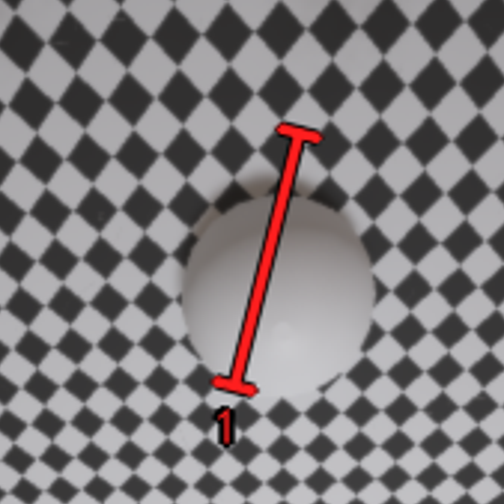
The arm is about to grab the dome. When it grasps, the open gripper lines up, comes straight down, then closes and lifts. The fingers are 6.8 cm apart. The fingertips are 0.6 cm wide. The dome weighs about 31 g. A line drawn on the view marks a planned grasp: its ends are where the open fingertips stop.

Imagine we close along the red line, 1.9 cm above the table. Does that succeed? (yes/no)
no
